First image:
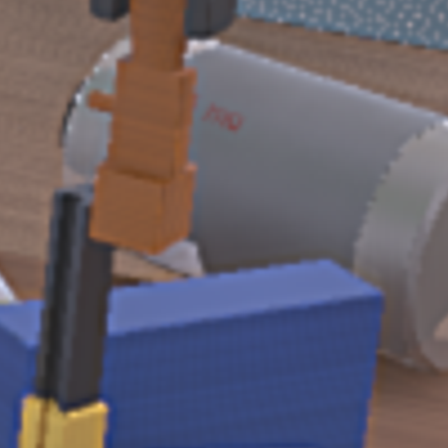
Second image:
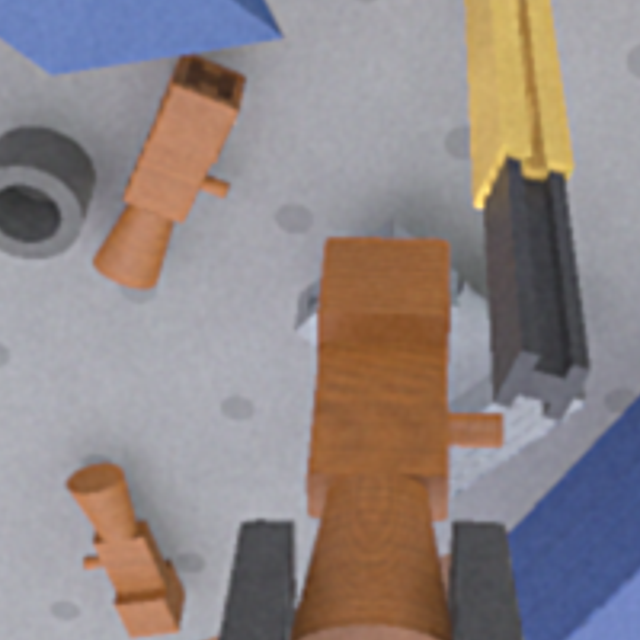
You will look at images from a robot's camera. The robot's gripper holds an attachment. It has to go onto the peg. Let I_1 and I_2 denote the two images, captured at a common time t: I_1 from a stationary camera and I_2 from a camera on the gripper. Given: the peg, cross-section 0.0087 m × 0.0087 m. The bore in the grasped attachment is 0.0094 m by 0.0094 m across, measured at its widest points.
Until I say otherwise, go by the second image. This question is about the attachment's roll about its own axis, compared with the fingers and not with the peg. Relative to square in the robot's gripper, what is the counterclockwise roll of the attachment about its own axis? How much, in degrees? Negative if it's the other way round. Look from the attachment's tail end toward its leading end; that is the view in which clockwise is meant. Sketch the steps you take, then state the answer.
Across its leading end, its midline runs from [324, 284] to [447, 287]
Square in the fingers, that would run from [324, 284] to [447, 287]
So it's rolled about 0°
So: 0
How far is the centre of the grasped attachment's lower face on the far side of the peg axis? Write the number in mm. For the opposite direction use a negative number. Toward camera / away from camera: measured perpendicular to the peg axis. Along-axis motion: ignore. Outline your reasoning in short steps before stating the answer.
The second image: leading end at [386, 285], peg at [541, 387]
The first image: leading end at [139, 236], peg at [86, 193]
Let g be the gap along the axis, d the offset away from the second image's camera, and s the offset to the right in the second image
s ≈ -17.2 mm
In the second image it looks -12.5 mm out along the axis: 0.67 g + 0.74 d + 0.06 s = -12.5
In the first image it looks -6.5 mm out along the axis: 0.94 g + 0.32 d + 0.13 s = -6.5
Solving: g = 1.1 mm, d = -16.5 mm
So: -16.5
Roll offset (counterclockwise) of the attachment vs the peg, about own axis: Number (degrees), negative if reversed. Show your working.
Across its leading end, its midline runs from [324, 284] to [447, 287]
Matched to the peg, that would run from [327, 268] to [443, 302]
So it's rolled about 18° counterclockwise
So: +18
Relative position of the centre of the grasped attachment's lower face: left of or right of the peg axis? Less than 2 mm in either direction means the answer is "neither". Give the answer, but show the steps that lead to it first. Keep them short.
Leading end at [386, 285], peg at [541, 387]
Gap along the axis ≈ 1.2 mm
Pushed straight on, it lands at [386, 279]
Its miss has a component of 151.5 px left
Scale that way ≈ 8.8 px/mm
Offset = 151.5 / 8.8 = 17.2 mm
So: left
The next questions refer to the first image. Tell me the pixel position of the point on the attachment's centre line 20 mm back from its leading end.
[150, 129]
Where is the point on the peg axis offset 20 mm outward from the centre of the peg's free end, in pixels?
[97, 90]
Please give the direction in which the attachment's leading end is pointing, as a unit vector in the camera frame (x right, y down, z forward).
[-0.06, 0.96, 0.27]
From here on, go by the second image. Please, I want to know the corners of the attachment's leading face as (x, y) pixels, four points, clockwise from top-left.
[324, 234], [449, 237], [445, 334], [325, 331]
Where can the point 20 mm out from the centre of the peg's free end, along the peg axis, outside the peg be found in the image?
[553, 513]
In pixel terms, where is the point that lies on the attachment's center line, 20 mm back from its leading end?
[381, 409]
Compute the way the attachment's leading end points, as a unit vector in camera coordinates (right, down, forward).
[0.00, -0.62, 0.79]
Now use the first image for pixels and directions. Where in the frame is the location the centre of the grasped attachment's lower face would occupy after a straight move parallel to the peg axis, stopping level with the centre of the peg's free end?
[138, 242]
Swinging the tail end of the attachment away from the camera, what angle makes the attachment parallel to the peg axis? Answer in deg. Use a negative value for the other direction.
0
